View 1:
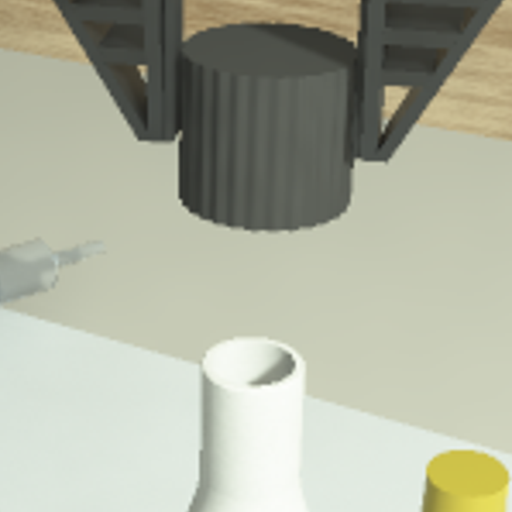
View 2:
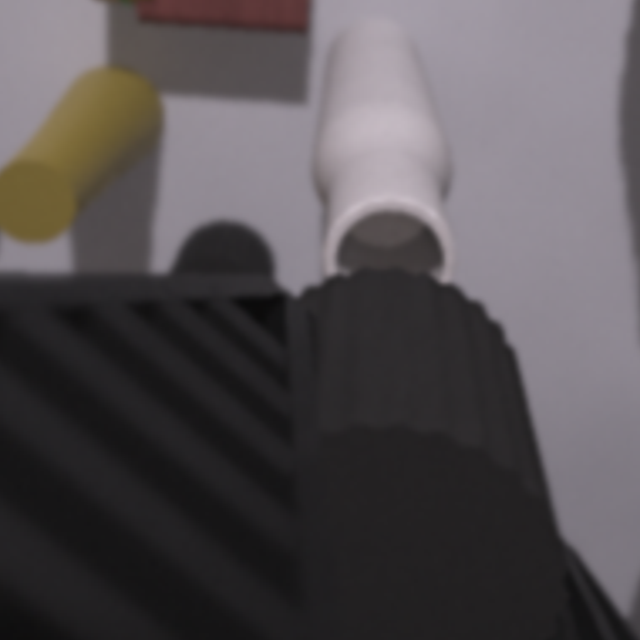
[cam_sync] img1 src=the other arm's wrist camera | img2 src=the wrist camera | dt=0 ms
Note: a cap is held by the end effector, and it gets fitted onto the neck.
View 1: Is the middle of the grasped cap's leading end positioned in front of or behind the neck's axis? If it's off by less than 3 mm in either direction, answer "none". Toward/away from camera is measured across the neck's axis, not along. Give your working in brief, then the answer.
View 1: leading end at (264, 196), neck at (252, 363)
View 2: leading end at (383, 391), neck at (389, 260)
Let g be the gap along the axis, d the offset away from view 1's camera, and s the offset to the right in view 1
s ≈ 0.8 mm
In view 1 it looks 19.7 mm out along the axis: 0.85 g + 0.52 d = 19.7
In view 2 it looks -1.3 mm across the axis (right is positive): -0.66 d - 0.75 s = -1.3
Solving: g = 22.5 mm, d = 1.1 mm
Final answer: none
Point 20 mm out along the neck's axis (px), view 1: (257, 219)
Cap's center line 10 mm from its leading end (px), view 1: (267, 116)
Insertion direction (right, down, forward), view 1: [-0.02, 0.86, 0.52]
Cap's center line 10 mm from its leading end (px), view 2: (383, 482)
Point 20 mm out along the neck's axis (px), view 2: (399, 369)
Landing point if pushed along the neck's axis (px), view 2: (377, 263)
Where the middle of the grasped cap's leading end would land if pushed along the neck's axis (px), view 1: (259, 359)
